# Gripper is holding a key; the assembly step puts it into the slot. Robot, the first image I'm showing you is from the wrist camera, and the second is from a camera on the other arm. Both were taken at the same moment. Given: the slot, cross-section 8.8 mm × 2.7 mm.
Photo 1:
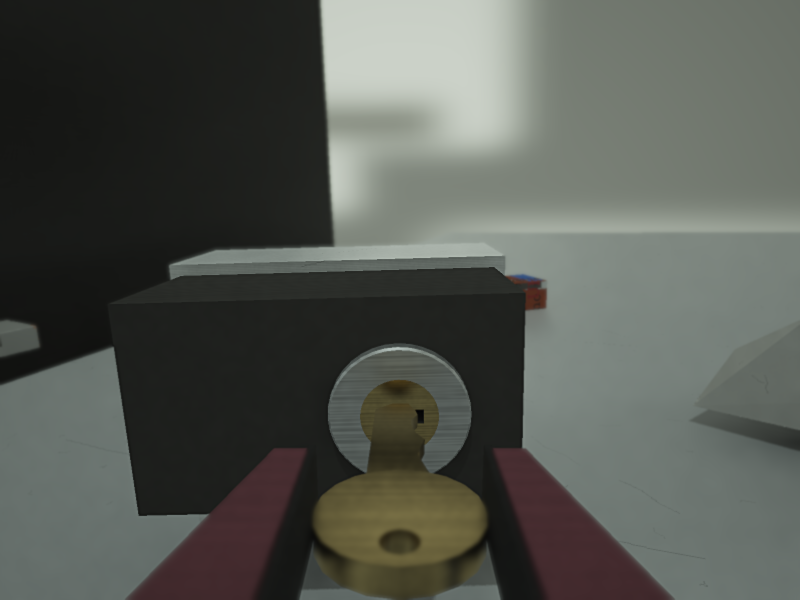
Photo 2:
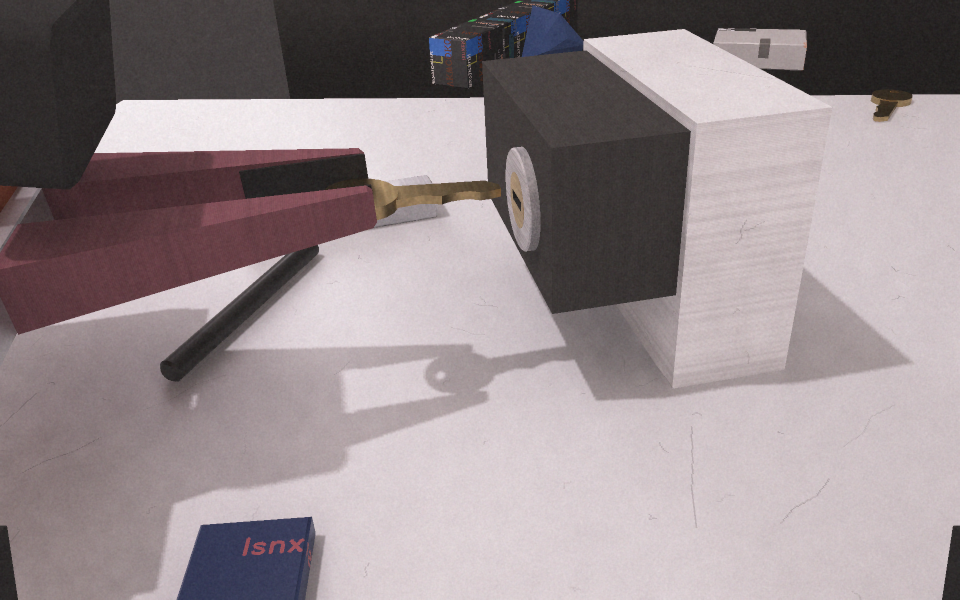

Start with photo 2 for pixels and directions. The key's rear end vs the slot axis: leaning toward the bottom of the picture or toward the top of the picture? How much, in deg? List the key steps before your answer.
Tip at (499, 190)
30 mm back along its center line: (378, 198)
If it were straight, that would be at (379, 205)
The difference has a component of 7.3 px toward the top of the picture
At about 4.18 px/mm, that's 7.3 / 4.18 = 1.7 mm
Its rear end leans asin(1.7 / 30) = 3° that way, so its tip points toward the bottom of the picture
Answer: 3° up
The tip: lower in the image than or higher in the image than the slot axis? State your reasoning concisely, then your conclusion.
Tip at (499, 190), slot at (517, 200)
Gap along the axis ≈ 4.3 mm
Pushed straight in, it lands at (516, 188)
Its miss has a component of 12.0 px toward the top of the picture
Scale that way ≈ 4.04 px/mm
Offset = 12.0 / 4.04 = 3.0 mm
Answer: higher
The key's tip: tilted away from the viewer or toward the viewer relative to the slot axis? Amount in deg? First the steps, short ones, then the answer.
If it were straight, the key would be seen about 79° from end-on
It's seen about 78° from end-on
Its rear end leans 79 - 78 = 1° toward the viewer, so its tip points away from the viewer
Answer: 1° away
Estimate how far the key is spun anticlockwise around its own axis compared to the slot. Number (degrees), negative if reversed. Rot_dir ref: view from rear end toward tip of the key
-2
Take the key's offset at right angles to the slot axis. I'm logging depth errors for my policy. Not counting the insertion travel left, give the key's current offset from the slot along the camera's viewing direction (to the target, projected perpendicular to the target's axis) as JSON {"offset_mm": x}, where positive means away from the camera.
{"offset_mm": -1.6}
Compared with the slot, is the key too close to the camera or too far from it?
Too close
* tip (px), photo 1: (400, 409)
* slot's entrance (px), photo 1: (399, 417)
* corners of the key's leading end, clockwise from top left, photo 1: (393, 403), (407, 403), (407, 415), (393, 415)
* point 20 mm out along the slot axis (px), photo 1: (399, 477)
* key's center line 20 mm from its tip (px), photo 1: (400, 462)
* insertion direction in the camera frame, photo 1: [0.00, -0.21, 0.98]
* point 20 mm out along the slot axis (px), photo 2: (438, 210)
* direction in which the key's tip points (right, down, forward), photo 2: [0.98, -0.09, 0.18]
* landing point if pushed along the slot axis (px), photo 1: (400, 399)
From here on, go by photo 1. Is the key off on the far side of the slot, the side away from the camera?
No
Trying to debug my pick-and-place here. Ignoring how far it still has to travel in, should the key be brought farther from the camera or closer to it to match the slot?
Farther
